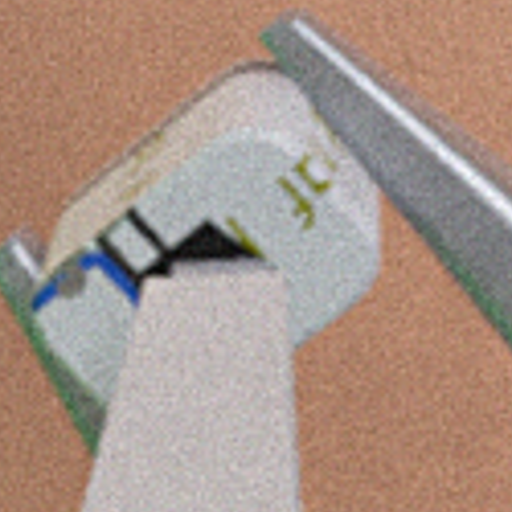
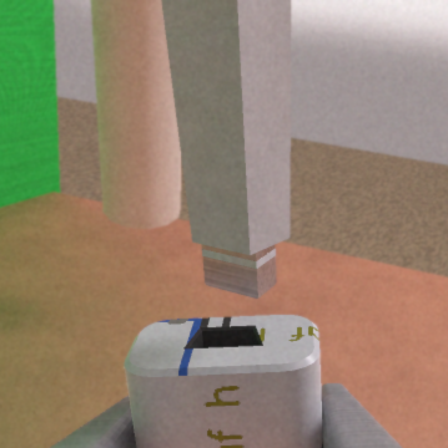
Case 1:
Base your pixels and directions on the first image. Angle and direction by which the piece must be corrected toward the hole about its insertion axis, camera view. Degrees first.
36.1° counterclockwise

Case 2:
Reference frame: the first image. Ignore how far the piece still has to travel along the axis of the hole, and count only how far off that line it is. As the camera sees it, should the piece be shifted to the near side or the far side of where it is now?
the far side

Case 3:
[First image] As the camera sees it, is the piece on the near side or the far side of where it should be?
the near side

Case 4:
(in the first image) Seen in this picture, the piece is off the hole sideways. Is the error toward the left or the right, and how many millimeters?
Toward the right, 1.9 mm
